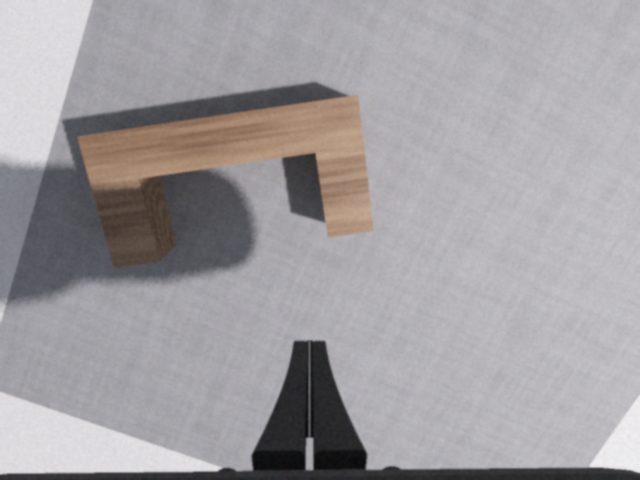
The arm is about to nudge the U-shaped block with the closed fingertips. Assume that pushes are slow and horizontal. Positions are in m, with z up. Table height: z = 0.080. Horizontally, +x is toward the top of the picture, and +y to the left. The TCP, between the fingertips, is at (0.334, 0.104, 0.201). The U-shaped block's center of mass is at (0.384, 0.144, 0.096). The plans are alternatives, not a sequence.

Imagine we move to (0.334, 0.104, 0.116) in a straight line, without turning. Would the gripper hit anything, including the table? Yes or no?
No

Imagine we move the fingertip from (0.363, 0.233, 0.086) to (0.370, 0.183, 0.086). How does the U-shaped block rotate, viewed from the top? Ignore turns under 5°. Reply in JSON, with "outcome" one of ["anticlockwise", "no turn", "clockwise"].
{"outcome": "no turn"}

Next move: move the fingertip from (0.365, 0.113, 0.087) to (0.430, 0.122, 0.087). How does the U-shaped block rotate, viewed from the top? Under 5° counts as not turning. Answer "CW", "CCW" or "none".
CCW

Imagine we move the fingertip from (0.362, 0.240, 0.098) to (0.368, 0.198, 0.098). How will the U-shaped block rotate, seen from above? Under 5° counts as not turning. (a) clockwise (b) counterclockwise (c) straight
c

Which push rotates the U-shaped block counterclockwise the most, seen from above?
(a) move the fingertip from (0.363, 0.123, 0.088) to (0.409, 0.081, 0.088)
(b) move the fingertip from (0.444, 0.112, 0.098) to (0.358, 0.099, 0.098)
(a)
